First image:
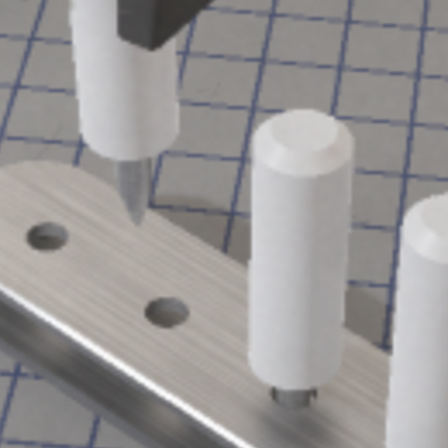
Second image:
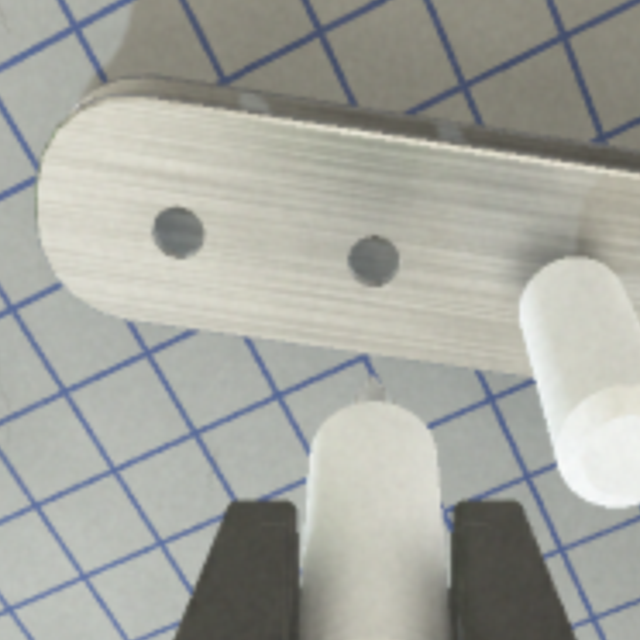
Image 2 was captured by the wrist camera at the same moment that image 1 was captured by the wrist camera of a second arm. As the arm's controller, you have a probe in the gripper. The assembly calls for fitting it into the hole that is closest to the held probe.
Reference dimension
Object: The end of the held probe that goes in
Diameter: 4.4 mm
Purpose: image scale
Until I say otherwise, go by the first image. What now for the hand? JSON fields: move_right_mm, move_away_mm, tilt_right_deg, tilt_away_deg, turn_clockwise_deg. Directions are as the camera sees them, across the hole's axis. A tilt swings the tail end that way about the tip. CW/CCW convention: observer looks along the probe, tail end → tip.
{"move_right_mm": 3.5, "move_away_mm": 4.8, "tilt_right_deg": 2, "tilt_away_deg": 3, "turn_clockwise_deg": 0}

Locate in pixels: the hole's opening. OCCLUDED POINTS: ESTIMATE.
(166, 312)

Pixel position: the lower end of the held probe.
(137, 225)

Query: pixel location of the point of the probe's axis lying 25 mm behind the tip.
(126, 78)

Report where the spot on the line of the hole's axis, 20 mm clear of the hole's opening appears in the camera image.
(165, 201)

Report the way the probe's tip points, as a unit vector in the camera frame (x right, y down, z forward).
[-0.02, 0.68, 0.73]

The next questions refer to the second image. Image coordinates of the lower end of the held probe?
(373, 378)

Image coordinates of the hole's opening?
(373, 261)

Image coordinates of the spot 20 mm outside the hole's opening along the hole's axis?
(373, 322)

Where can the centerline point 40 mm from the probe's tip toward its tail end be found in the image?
(374, 599)

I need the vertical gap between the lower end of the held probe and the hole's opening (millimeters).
20.3 mm

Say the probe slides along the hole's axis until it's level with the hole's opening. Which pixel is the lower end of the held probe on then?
(373, 312)

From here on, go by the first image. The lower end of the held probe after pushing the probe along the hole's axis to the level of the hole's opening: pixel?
(140, 338)

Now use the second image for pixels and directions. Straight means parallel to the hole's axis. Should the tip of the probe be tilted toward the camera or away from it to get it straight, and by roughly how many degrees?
Away from the camera, 3°

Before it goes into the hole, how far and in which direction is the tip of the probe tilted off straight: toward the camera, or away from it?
3° toward the camera
